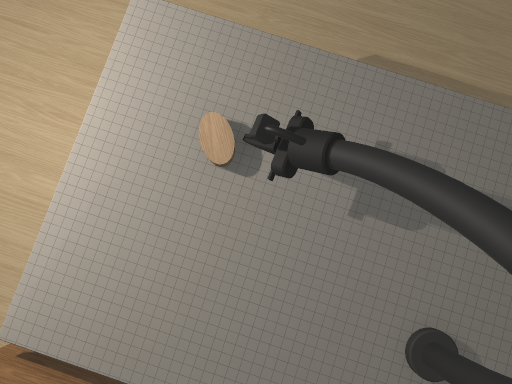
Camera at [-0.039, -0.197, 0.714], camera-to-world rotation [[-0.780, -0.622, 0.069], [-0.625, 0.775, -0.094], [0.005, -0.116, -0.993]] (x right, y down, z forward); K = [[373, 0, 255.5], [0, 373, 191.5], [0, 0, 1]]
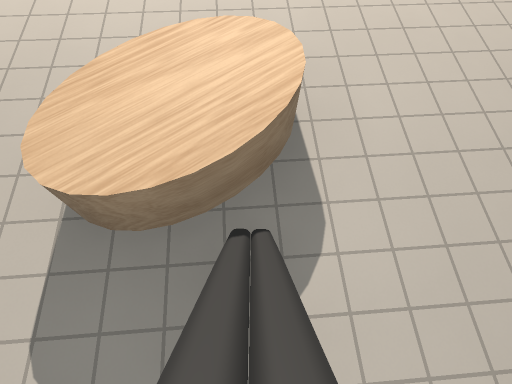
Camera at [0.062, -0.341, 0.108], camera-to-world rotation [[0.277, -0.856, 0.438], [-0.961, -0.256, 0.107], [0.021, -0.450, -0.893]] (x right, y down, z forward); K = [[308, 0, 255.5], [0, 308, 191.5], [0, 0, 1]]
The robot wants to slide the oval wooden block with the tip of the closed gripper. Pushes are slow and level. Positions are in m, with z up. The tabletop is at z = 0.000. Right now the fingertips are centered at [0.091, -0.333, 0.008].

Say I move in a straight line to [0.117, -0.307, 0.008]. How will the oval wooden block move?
It slides along with almost no turn.

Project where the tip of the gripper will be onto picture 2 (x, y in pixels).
[205, 162]

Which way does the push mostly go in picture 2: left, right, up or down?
up
